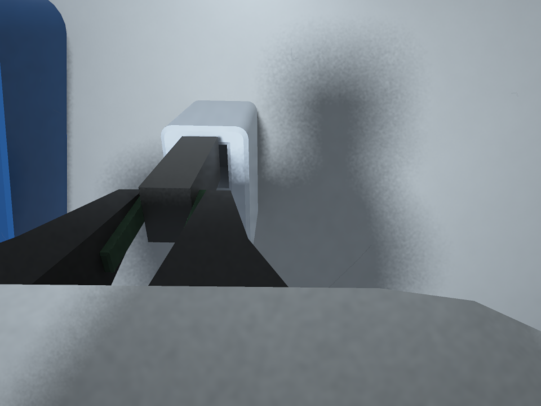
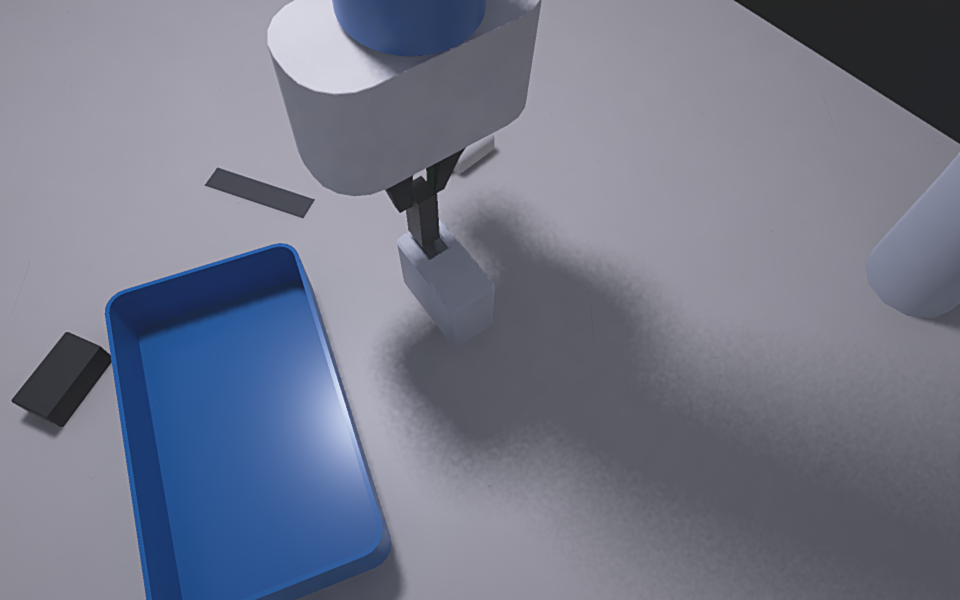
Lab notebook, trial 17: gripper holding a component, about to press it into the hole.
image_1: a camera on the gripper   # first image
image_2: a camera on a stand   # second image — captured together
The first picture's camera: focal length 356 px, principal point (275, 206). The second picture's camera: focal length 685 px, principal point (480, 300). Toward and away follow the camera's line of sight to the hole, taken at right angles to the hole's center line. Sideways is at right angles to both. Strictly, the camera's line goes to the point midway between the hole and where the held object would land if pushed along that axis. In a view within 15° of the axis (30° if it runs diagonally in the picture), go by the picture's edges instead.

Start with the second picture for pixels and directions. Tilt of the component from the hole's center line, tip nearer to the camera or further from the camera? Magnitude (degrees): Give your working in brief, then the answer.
If it were straight, the component would be seen about 34° from end-on
It's seen about 34° from end-on
Its tail end leans 34 - 34 = 0°
=> 0°
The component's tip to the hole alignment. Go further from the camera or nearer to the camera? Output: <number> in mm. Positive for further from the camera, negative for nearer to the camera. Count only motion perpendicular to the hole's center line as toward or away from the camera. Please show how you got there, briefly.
The second picture: tip at (424, 234), hole at (431, 242)
The first picture: tip at (201, 157), hole at (208, 168)
Let g be the gap along the axis, d the offset away from the second picture's camera, and s the offset to the right in the second picture
s ≈ -3.7 mm
In the second picture it looks 5.5 mm out along the axis: 0.55 g + 0.84 d + 0.01 s = 5.5
In the first picture it looks -2.1 mm out along the axis: 0.41 g - 0.91 d - 0.01 s = -2.1
Solving: g = 3.8 mm, d = 4.1 mm
=> -4.1
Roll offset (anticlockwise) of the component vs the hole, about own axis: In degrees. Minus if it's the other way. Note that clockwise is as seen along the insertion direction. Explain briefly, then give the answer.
Across its tip, its midline runs from (415, 239) to (432, 229)
Matched to the hole, that would run from (415, 239) to (432, 229)
So it's rolled about 0°
=> 0
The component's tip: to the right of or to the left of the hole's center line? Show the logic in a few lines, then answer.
Tip at (424, 234), hole at (431, 242)
Gap along the axis ≈ 3.8 mm
Pushed straight in, it lands at (424, 237)
Its miss has a component of 6.1 px to the left
Scale that way ≈ 1.65 px/mm
Offset = 6.1 / 1.65 = 3.7 mm
=> Left
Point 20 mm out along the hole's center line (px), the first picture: (197, 190)
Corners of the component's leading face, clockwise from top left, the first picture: (182, 135), (218, 136), (220, 178), (186, 177)
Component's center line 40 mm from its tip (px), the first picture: (171, 210)
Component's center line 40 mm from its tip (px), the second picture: (420, 193)
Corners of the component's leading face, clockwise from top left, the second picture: (408, 230), (425, 220), (439, 238), (422, 248)
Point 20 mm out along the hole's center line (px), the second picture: (429, 223)
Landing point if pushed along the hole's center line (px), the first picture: (204, 154)
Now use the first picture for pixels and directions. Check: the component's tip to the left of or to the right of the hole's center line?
Left
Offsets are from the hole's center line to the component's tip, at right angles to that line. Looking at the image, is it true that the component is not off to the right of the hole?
Yes
